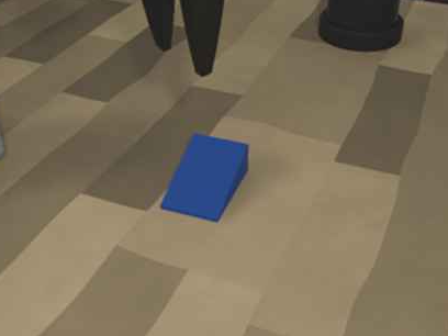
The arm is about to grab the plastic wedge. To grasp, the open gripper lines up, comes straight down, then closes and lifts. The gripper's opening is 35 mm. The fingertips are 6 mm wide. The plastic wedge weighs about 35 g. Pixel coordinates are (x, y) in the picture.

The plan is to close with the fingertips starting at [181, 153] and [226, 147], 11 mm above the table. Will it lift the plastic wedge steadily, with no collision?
No
